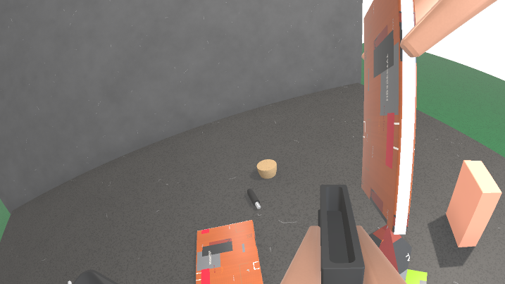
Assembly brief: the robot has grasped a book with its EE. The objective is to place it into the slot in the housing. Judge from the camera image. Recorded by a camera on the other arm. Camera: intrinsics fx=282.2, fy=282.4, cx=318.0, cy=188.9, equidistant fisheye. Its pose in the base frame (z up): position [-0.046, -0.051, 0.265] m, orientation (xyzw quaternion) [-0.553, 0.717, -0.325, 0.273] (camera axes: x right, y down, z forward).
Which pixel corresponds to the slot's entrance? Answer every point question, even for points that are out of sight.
(337, 216)
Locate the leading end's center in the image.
(379, 206)
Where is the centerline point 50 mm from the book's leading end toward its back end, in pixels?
(383, 110)
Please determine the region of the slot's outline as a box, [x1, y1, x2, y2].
[325, 186, 356, 263]
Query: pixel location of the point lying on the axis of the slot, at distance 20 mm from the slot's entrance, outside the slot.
(338, 181)
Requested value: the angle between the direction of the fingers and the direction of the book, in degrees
44°
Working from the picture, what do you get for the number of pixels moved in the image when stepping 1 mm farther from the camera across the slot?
0.9
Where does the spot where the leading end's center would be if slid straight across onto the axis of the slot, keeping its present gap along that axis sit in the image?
(337, 205)
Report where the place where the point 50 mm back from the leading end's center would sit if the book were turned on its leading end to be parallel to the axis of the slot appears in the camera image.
(386, 111)
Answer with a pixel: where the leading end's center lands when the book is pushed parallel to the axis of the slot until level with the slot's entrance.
(378, 216)
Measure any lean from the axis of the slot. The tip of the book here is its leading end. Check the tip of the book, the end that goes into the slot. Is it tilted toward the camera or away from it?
Toward the camera
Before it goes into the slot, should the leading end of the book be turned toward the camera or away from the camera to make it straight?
away
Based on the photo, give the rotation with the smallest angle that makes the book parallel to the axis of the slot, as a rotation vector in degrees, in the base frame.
[-3, -9, 0]
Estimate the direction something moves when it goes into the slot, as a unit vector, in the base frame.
[-0.26, 0.10, -0.96]
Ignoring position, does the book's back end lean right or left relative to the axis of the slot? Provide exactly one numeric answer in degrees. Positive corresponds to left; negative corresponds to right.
1
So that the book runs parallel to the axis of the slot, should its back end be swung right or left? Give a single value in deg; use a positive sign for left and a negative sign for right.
-1
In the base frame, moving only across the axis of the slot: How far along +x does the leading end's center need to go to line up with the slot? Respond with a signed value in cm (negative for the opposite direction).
0.66
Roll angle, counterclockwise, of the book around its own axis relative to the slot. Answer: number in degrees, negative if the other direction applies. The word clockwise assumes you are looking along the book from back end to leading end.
1
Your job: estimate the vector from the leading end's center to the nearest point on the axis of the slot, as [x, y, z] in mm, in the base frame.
[6.6, 21.2, 0.3]
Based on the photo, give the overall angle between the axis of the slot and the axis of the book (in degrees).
10°
